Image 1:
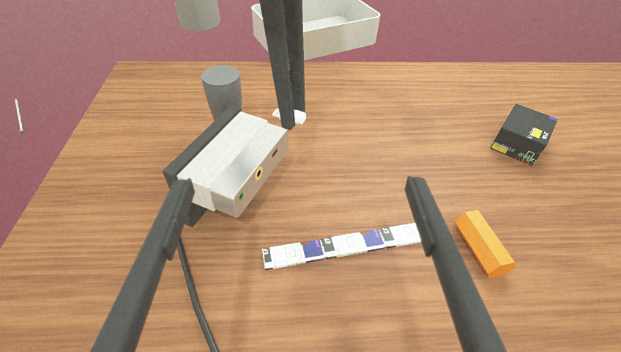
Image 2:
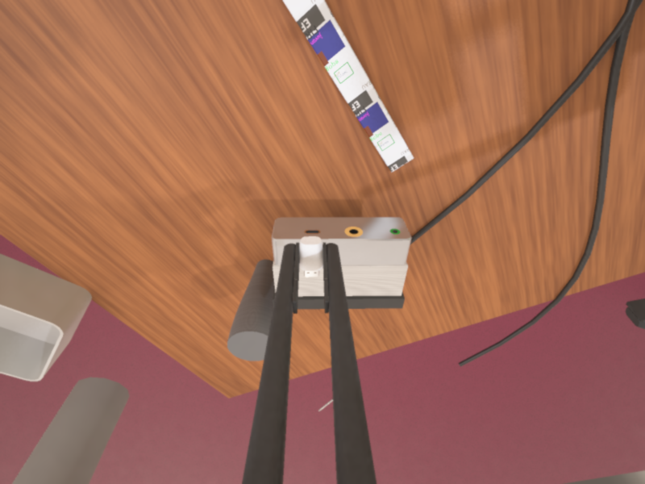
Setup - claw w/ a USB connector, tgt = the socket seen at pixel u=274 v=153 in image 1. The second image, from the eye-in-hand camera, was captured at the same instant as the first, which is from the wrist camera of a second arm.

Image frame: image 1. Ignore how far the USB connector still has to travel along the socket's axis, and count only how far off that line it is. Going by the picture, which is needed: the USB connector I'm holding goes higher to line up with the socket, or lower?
lower
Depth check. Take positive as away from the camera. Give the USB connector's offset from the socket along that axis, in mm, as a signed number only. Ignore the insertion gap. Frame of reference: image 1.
-30.7
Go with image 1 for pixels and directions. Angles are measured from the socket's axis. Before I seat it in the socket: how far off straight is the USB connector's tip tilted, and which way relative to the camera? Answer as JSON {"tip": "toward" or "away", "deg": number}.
{"tip": "away", "deg": 3}
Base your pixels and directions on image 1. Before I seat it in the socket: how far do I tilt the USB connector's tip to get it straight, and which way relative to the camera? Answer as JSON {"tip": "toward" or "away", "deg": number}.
{"tip": "toward", "deg": 3}
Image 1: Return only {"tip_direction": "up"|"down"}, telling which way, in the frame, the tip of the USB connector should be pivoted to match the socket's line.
{"tip_direction": "up"}
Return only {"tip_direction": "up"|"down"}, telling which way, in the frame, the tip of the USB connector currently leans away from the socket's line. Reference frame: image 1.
{"tip_direction": "down"}
